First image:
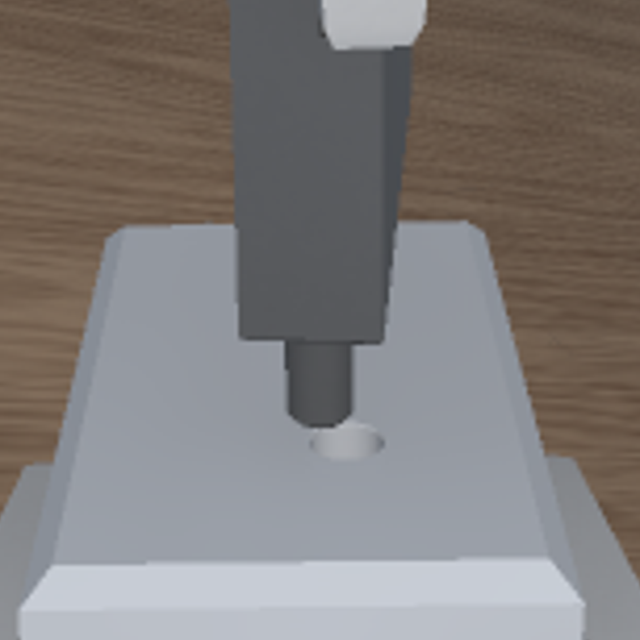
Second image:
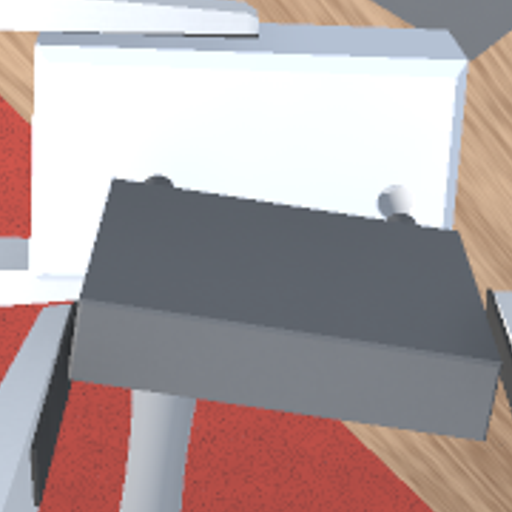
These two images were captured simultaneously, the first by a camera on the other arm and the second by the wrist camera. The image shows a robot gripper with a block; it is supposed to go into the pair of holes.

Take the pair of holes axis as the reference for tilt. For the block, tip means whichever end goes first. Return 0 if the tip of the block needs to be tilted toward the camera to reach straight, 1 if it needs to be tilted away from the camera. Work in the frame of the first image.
0
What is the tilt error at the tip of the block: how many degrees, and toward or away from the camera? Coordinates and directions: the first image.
3° away from the camera
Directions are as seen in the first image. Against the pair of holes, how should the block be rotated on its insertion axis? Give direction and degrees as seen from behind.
Anticlockwise 6°
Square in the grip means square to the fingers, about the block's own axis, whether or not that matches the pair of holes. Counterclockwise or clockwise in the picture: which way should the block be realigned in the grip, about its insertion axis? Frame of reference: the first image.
counterclockwise
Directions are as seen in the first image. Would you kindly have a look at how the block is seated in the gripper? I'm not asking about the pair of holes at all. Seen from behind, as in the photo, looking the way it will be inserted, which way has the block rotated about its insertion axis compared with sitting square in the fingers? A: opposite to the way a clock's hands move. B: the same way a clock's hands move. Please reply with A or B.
B
